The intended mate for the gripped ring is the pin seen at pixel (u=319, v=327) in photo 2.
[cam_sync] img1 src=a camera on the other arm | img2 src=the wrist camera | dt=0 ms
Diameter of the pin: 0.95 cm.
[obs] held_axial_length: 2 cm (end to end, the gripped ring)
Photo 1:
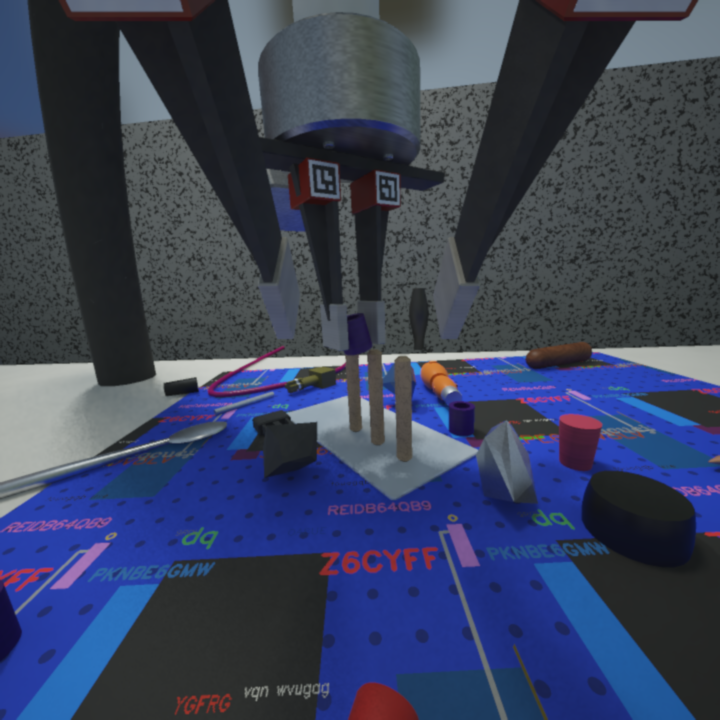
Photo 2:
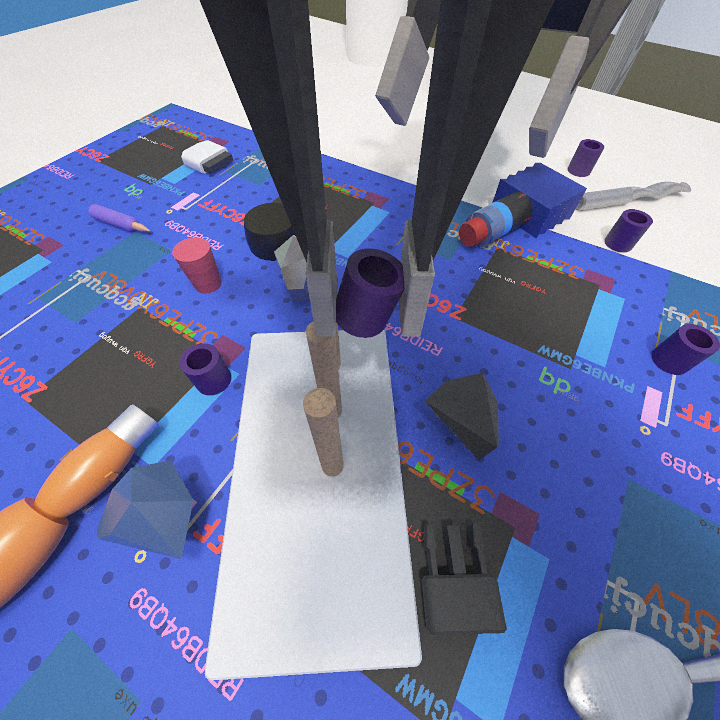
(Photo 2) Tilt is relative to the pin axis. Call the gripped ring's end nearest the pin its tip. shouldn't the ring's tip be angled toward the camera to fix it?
yes
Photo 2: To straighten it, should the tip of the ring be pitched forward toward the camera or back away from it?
The tip should be pitched forward toward the camera.
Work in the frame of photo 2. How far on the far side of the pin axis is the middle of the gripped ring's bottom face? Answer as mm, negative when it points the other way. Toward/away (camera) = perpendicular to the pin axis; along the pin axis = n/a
1.4
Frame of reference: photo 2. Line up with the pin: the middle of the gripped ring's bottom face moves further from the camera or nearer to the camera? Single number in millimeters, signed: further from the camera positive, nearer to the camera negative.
-1.4
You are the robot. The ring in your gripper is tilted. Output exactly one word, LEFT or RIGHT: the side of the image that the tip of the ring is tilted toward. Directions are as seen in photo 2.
LEFT
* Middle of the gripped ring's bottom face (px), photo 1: (358, 349)
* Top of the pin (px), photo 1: (374, 350)
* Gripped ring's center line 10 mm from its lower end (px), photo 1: (353, 334)
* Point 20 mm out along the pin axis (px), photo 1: (372, 318)
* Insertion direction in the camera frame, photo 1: [0.05, 0.97, 0.23]
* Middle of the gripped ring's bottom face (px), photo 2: (359, 315)
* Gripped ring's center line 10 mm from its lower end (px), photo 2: (368, 295)
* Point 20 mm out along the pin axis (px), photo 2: (312, 282)
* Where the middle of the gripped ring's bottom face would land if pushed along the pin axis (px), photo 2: (359, 321)
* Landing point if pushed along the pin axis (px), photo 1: (358, 354)
